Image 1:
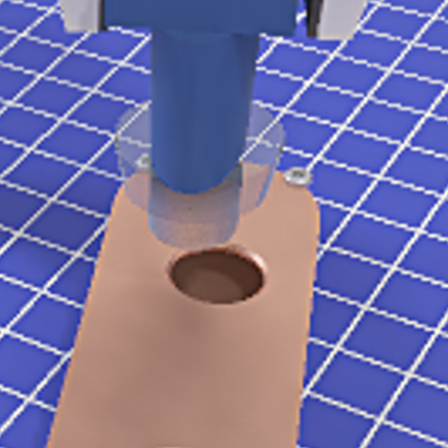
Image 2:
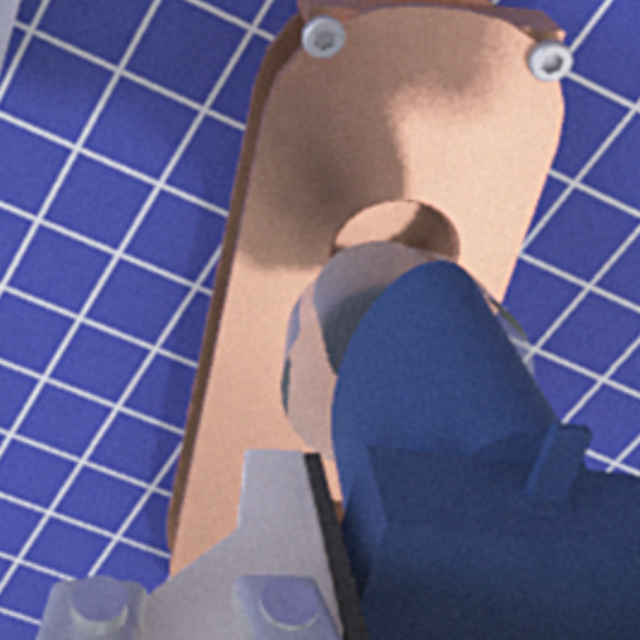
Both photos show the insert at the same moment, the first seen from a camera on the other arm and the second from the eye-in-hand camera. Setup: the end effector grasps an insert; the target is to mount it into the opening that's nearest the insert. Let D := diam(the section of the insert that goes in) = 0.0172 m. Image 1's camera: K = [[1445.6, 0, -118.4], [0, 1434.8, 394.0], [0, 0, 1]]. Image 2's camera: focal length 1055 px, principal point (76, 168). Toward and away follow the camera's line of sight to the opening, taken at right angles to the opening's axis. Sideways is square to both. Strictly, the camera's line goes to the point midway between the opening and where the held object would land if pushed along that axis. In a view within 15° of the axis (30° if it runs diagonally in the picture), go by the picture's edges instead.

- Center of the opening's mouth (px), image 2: (393, 255)
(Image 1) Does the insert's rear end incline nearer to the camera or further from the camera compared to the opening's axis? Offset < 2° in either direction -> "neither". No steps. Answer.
neither
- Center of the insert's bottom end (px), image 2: (372, 289)
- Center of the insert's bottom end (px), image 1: (192, 224)
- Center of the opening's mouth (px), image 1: (217, 272)
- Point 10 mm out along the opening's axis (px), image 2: (410, 294)
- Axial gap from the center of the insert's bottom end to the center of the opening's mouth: 11 mm
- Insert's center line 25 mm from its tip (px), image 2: (413, 406)
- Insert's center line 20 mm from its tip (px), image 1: (198, 138)
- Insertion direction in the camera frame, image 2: [0.02, -0.47, 0.88]
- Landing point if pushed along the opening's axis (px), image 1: (188, 266)
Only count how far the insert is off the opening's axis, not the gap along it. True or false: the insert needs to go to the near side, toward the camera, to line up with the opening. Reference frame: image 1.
True
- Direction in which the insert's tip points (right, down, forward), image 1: [0.09, 0.72, 0.69]
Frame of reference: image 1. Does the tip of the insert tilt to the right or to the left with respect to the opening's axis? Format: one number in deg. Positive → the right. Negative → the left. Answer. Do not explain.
1
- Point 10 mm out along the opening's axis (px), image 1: (222, 232)
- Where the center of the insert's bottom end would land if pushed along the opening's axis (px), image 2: (356, 248)
